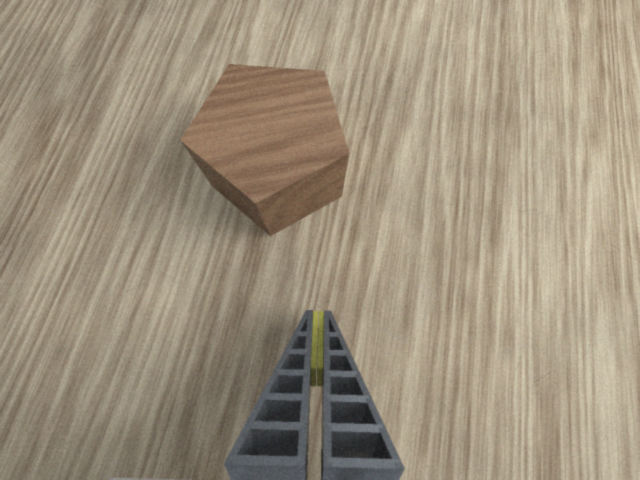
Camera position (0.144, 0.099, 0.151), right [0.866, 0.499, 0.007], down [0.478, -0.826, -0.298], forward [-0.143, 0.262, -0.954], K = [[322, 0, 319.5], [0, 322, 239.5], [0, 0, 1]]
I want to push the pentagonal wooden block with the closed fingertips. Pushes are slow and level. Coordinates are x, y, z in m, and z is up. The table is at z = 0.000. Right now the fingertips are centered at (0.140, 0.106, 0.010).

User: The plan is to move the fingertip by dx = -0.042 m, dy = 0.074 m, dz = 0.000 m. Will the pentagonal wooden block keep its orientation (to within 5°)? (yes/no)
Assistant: no

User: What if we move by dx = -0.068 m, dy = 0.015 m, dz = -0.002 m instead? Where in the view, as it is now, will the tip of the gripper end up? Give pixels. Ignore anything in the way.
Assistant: (210, 218)

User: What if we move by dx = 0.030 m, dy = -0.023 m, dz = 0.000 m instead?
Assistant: (355, 413)

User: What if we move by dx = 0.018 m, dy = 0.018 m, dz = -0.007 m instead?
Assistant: (371, 306)

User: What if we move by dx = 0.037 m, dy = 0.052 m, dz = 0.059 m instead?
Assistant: (530, 208)
